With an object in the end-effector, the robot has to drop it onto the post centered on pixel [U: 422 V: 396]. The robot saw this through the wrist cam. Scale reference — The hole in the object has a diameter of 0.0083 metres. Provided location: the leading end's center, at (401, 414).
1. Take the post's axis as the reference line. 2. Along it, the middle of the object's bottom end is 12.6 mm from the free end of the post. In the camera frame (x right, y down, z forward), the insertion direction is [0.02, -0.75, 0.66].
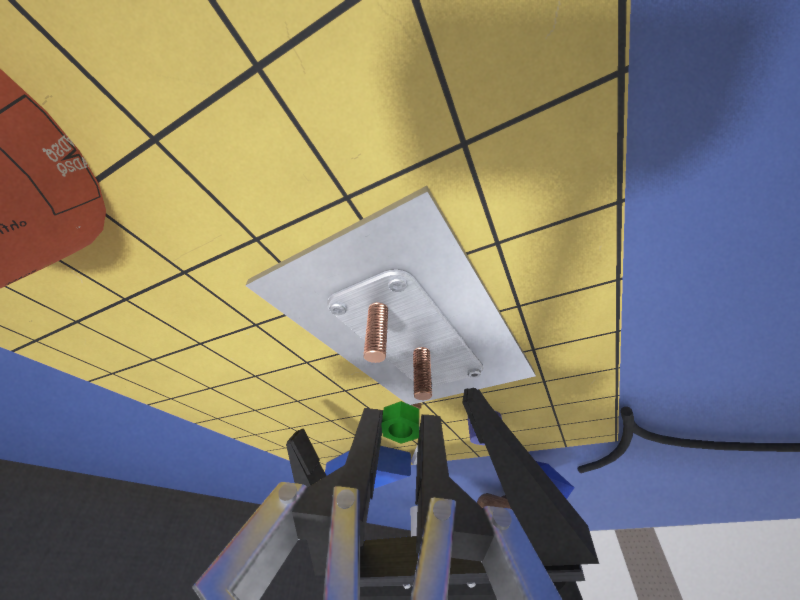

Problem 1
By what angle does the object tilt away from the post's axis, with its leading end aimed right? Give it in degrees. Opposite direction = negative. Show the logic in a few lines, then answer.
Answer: Leading end at (401, 414)
10 mm back along its center line: (399, 438)
If it were straight, that would be at (401, 443)
The difference has a component of 1.6 px left
At about 2.95 px/mm, that's 1.6 / 2.95 = 0.5 mm
Its rear end leans asin(0.5 / 10) = 3° that way, so its leading end points right
Answer: 3
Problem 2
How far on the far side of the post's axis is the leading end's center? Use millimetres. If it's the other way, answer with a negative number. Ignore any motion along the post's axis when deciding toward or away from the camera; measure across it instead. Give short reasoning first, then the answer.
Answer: Leading end at (401, 414), post at (422, 396)
Gap along the axis ≈ 12.6 mm
Pushed straight on, it lands at (402, 382)
Its miss has a component of 14.3 px toward the camera
Scale that way ≈ 1.12 px/mm
Offset = 14.3 / 1.12 = 12.8 mm
Answer: -12.8
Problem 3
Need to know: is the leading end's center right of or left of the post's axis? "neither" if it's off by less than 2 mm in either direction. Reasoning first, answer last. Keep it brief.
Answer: Leading end at (401, 414), post at (422, 396)
Gap along the axis ≈ 12.6 mm
Pushed straight on, it lands at (402, 382)
Its miss has a component of 20.5 px left
Scale that way ≈ 2.49 px/mm
Offset = 20.5 / 2.49 = 8.2 mm
Answer: left
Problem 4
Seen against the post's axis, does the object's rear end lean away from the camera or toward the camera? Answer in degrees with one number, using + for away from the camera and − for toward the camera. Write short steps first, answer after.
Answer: If it were straight, the object would be seen about 68° from end-on
It's seen about 51° from end-on
Its rear end leans 68 - 51 = 17° toward the camera, so its leading end points away from the camera
Answer: -17
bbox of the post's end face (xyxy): [413, 392, 432, 400]
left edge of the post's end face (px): (413, 396)
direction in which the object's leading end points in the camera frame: [0.08, -0.52, 0.85]
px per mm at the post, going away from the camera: 1.0
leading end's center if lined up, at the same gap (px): (423, 427)
